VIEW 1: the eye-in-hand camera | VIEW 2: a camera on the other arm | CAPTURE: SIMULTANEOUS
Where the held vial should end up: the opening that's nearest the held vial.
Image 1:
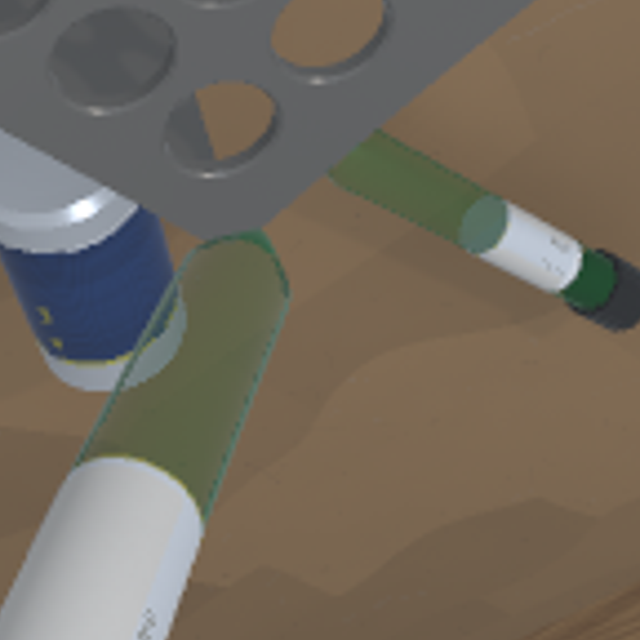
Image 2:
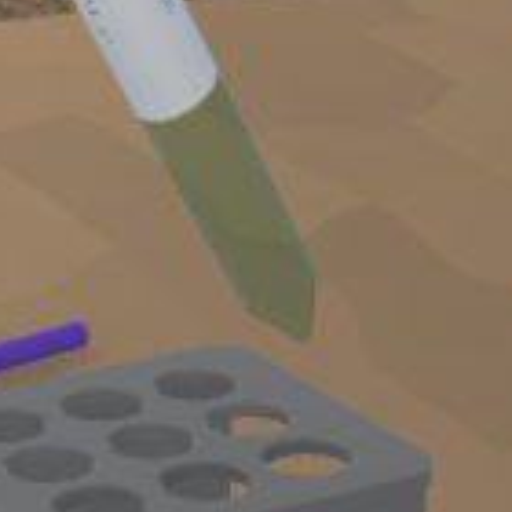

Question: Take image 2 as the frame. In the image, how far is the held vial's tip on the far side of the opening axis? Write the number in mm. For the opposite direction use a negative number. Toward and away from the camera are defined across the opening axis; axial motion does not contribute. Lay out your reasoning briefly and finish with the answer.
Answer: Image 2: tip at (303,334), opening at (307,455)
Image 1: tip at (256,240), opening at (221,131)
Let g be the gap along the axis, d the offset away from image 2's camera, and s the offset to the right in image 2
s ≈ -1.4 mm
In image 2 it looks 21.7 mm out along the axis: 0.92 g + 0.4 d = 21.7
In image 1 it looks -0.2 mm across the axis (right is positive): 1.0 d - 0.03 s = -0.2
Solving: g = 23.7 mm, d = -0.2 mm
Answer: -0.2
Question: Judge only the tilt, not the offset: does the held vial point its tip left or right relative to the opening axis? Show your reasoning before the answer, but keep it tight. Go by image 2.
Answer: Tip at (303,334)
50 mm back along its center line: (191,121)
If it were straight, that would be at (311,47)
The difference has a component of 114.8 px left
At about 6.16 px/mm, that's 114.8 / 6.16 = 18.6 mm
Its rear end leans asin(18.6 / 50) = 22° that way, so its tip points right
Answer: right
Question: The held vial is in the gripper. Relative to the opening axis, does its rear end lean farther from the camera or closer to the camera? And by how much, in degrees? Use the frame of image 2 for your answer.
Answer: closer, 24°
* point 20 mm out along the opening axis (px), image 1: (253,227)
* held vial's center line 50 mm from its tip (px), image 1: (147,476)
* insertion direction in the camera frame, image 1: [-0.38, -0.78, 0.49]
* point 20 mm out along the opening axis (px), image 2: (310,353)
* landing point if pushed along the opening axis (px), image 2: (300,456)
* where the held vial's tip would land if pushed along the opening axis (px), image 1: (218,124)
